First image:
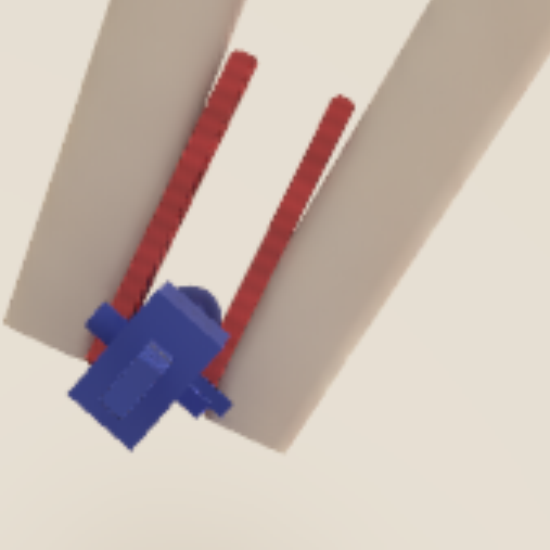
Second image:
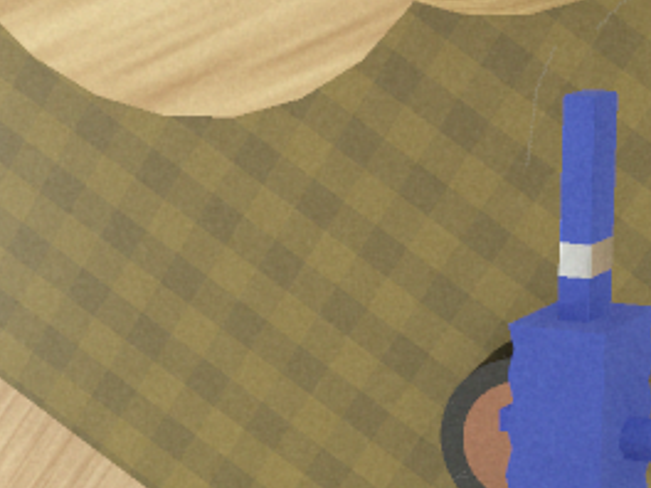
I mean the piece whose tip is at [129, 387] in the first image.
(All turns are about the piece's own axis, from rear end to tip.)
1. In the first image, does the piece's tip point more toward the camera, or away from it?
Toward

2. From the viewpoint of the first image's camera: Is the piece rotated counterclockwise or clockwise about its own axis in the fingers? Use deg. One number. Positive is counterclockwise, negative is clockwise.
-16

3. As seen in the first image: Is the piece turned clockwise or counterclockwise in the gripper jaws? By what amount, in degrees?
Clockwise, 16°

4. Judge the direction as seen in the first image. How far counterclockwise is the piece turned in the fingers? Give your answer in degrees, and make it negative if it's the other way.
-16

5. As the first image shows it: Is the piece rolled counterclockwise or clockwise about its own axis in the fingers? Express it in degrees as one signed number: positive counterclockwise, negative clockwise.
-16
